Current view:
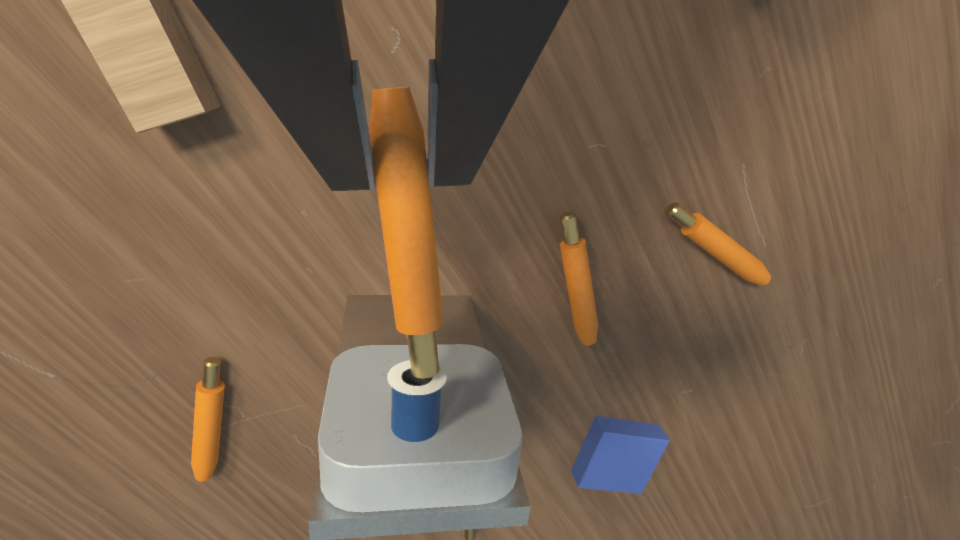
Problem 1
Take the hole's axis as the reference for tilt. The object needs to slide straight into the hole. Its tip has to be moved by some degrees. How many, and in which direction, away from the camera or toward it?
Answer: 4 degrees, away from the camera.
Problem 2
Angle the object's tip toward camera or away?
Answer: away
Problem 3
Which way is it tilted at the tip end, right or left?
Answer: right
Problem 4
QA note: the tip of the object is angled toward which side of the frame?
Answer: Right
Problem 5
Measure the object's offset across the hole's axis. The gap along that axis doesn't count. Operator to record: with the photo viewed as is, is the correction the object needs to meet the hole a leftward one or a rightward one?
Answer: Leftward
